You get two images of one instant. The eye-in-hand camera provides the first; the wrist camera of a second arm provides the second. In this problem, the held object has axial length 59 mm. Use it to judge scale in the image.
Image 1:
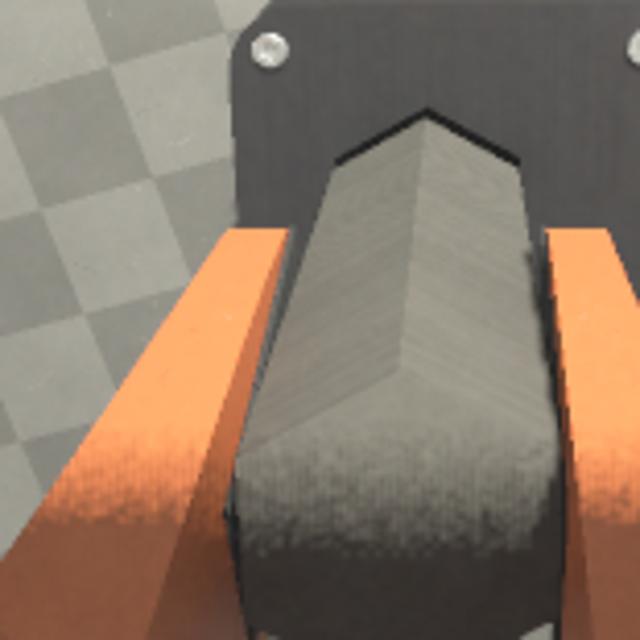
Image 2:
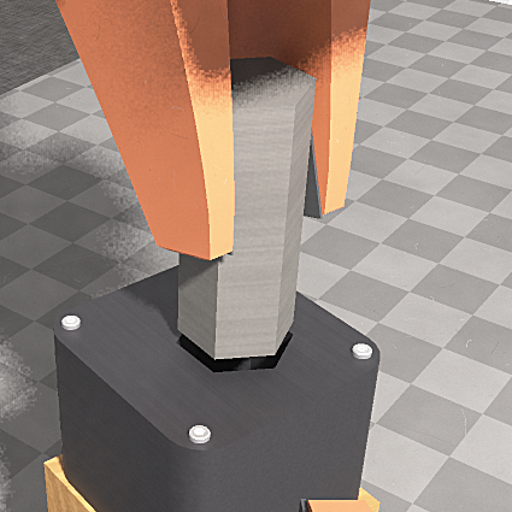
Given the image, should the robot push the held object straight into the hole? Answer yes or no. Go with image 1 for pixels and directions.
Yes. It's lined up and straight, so guide it straight in.
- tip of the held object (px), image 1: (426, 219)
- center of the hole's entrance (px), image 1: (428, 208)
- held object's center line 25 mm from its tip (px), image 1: (419, 314)
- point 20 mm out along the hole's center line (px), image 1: (420, 279)
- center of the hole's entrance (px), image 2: (234, 338)
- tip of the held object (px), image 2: (235, 325)
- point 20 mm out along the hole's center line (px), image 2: (238, 264)
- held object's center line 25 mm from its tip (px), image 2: (240, 231)
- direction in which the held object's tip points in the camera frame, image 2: [0.02, 0.80, 0.60]
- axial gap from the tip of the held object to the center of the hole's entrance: 4 mm
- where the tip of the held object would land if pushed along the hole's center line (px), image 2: (235, 338)
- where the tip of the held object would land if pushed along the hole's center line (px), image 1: (428, 208)
